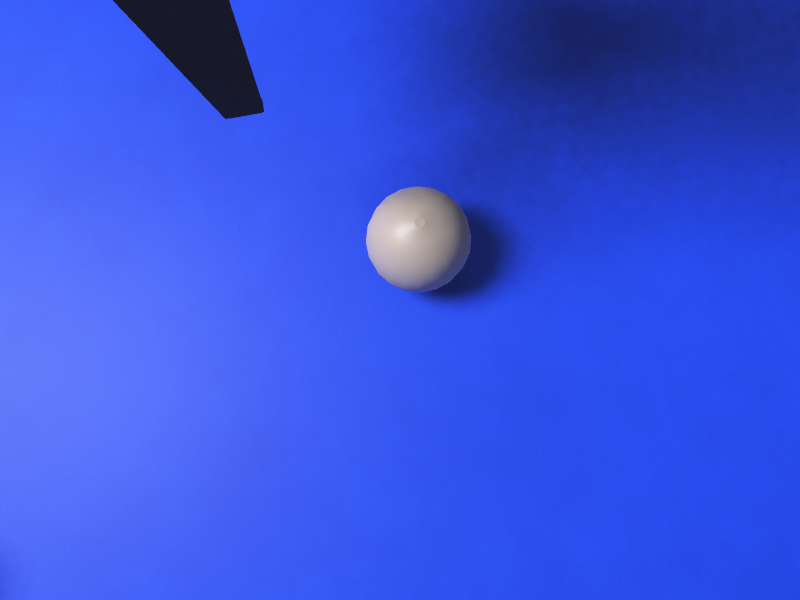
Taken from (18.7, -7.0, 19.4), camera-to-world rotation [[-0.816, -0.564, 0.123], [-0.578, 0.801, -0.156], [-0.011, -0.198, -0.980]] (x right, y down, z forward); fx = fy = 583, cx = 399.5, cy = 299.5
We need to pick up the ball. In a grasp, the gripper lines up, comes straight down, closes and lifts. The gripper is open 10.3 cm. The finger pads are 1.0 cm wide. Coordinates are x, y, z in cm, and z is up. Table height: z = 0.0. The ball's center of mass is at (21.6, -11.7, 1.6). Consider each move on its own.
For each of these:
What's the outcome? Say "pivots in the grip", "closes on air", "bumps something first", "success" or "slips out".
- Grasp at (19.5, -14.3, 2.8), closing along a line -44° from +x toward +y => closes on air
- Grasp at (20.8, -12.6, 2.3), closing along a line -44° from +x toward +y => slips out
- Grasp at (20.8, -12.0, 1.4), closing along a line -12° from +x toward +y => success
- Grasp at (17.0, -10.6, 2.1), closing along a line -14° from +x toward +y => bumps something first
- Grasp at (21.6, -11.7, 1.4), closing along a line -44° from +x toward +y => success
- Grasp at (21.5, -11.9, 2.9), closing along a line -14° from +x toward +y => slips out
